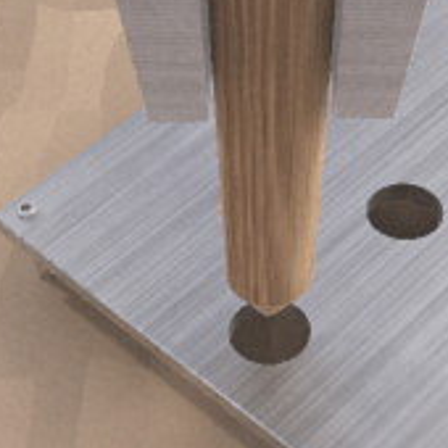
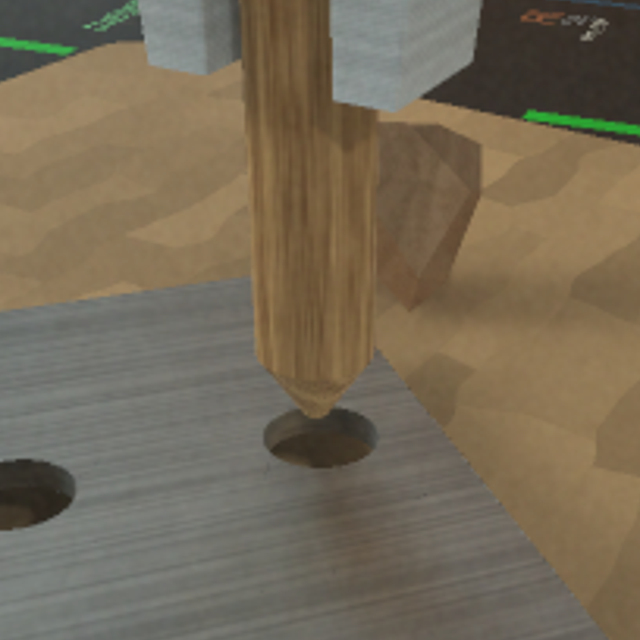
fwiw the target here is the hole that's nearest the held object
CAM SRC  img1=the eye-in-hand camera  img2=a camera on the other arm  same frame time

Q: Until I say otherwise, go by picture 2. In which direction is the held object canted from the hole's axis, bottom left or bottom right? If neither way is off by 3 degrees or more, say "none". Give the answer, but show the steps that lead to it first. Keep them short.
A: Bottom at [315, 411]
50 mm back along its center line: [310, 20]
If it were straight, that would be at [310, 20]
The difference has a component of 0.0 px right
At about 9.14 px/mm, that's 0.0 / 9.14 = 0.0 mm
Its back end leans asin(0.0 / 50) = 0° that way
So: none
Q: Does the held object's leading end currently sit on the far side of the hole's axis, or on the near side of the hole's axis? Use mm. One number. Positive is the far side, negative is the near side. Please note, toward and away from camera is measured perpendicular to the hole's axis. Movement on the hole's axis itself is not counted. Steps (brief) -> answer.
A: Picture 2: bottom at [315, 411], hole at [321, 436]
Picture 1: bottom at [269, 308], hole at [269, 330]
Let g be the gap along the axis, d the offset away from picture 2's camera, and s the offset to the right in picture 2
s ≈ -0.6 mm
In picture 2 it looks 3.3 mm out along the axis: 0.85 g + 0.53 d = 3.3
In picture 1 it looks 4.0 mm out along the axis: 0.64 g - 0.67 d - 0.37 s = 4.0
Solving: g = 4.6 mm, d = -1.2 mm
So: -1.2
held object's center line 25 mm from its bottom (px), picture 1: [270, 195]
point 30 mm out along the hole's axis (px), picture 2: [318, 228]
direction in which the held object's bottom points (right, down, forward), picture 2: [-0.03, 0.79, 0.62]
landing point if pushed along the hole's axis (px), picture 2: [316, 440]
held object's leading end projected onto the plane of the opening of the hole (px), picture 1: [269, 325]
